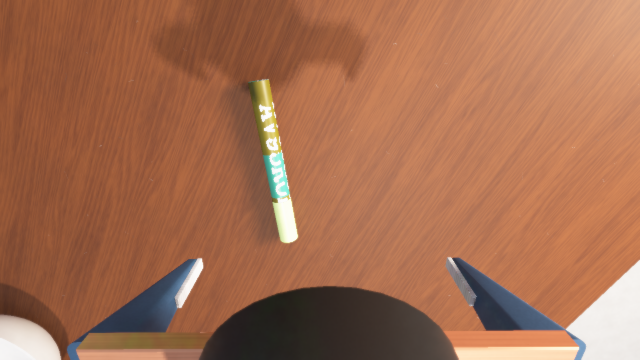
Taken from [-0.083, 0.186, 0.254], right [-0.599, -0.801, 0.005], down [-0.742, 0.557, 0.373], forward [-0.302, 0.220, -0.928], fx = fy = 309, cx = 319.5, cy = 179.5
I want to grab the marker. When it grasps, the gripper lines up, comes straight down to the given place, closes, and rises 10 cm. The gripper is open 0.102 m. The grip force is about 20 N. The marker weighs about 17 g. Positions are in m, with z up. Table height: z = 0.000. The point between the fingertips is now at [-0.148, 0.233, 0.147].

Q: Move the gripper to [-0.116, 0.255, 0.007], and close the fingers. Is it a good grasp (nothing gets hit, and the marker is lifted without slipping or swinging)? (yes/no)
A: yes

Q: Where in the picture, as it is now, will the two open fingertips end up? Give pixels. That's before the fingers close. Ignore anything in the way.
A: [214, 144] and [338, 143]

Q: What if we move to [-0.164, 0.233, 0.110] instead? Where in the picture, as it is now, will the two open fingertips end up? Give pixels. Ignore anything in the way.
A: [247, 239] and [433, 238]

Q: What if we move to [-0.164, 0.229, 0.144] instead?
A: [236, 277] and [468, 276]

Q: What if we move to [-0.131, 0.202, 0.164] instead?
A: [211, 214] and [521, 212]

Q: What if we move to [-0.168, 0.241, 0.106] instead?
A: [241, 248] and [421, 247]
